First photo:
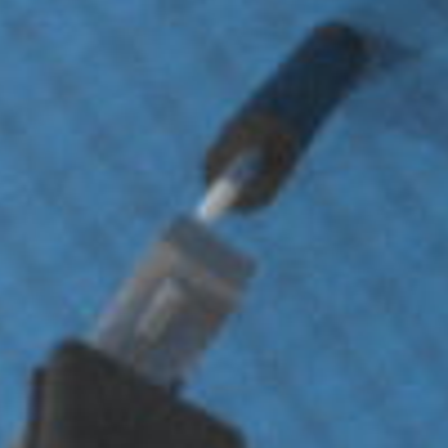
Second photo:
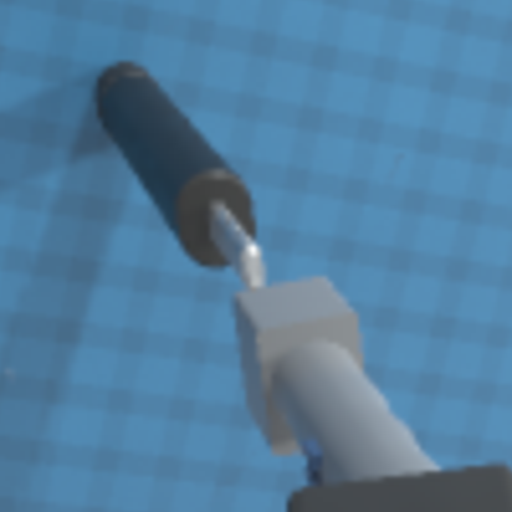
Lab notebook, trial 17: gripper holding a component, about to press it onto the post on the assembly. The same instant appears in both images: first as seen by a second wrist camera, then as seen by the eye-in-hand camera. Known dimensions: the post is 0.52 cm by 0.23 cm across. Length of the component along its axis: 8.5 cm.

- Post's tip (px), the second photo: (254, 270)
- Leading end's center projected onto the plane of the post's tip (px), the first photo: (230, 225)
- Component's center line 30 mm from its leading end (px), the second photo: (363, 455)
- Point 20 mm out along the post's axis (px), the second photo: (292, 321)
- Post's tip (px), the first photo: (216, 202)
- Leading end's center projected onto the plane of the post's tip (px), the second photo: (229, 263)
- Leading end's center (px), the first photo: (184, 289)
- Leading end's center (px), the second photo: (286, 343)
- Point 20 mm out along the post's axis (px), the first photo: (185, 241)
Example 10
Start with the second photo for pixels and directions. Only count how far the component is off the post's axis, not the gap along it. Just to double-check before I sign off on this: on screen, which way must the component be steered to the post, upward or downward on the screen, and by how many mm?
Downward, 1 mm
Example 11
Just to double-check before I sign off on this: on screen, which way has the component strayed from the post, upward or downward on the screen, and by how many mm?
Upward, 1 mm
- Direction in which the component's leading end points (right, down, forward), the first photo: [0.15, -0.24, 0.96]
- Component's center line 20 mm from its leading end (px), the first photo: (146, 341)
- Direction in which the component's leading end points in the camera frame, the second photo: [-0.30, -0.24, 0.93]
